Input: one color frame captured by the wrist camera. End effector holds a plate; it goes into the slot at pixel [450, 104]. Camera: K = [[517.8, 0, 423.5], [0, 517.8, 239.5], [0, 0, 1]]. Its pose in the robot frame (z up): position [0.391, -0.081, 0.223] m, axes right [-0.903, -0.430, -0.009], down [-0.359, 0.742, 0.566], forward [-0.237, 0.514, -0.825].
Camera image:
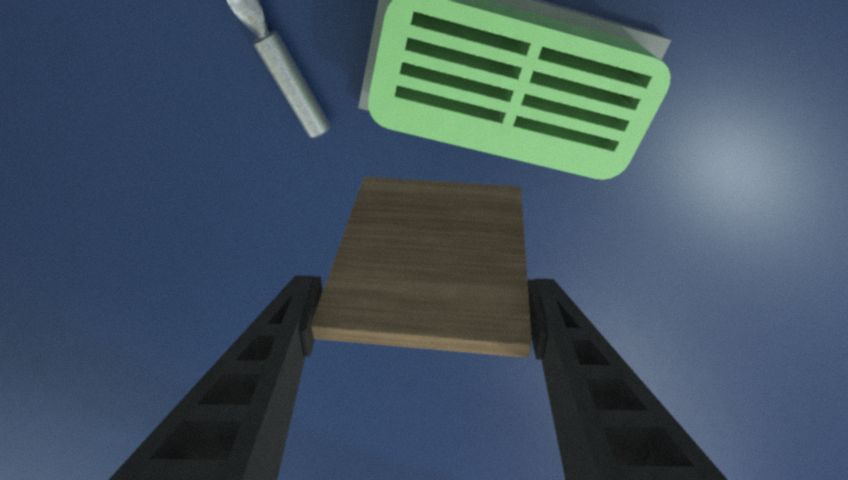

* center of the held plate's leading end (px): (441, 187)
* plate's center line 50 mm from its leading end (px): (421, 327)
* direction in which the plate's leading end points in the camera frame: [0.11, -0.64, 0.76]
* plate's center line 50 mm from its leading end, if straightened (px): (446, 312)
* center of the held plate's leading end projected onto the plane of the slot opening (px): (438, 102)
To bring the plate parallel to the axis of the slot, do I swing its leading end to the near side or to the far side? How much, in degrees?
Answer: far side, 4.8°
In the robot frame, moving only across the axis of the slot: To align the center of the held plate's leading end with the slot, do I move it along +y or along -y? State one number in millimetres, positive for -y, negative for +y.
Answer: 1.2
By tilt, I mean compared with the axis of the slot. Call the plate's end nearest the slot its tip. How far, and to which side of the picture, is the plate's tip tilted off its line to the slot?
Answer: 6.0° to the right
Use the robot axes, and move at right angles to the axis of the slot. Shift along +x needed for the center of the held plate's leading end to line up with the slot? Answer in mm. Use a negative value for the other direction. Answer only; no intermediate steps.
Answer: -4.7
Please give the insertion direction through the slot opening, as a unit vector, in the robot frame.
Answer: [0.00, 0.00, -1.00]
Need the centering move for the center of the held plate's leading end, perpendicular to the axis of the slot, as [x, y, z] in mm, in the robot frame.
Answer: [-4.7, -1.2, 0.0]
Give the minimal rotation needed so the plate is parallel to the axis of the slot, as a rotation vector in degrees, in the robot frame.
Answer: [7, -3, 0]
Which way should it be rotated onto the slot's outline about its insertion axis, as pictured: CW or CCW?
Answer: CW
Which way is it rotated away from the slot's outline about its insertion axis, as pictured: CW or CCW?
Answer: CCW
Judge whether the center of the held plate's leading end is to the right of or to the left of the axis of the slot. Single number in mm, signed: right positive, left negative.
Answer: -4.6
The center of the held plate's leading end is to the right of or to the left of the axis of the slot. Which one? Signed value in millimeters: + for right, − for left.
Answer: -4.6
